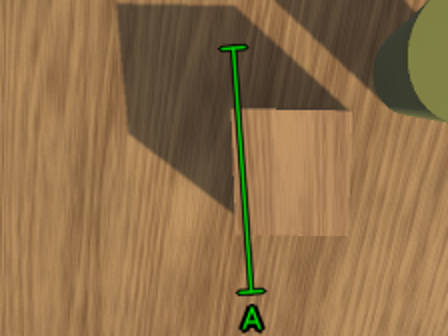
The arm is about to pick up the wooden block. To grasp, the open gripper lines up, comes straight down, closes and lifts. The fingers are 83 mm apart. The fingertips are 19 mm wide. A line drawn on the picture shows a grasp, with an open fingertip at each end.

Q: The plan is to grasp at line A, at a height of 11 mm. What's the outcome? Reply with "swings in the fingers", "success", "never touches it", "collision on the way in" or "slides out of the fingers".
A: success
